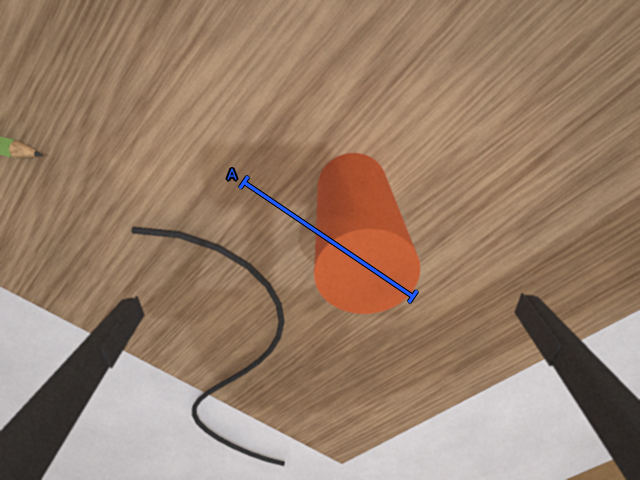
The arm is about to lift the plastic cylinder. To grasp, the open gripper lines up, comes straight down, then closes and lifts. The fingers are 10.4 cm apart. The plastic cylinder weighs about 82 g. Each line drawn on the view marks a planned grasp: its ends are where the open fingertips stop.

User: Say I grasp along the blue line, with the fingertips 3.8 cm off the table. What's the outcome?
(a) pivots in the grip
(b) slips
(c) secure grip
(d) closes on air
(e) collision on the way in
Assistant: b
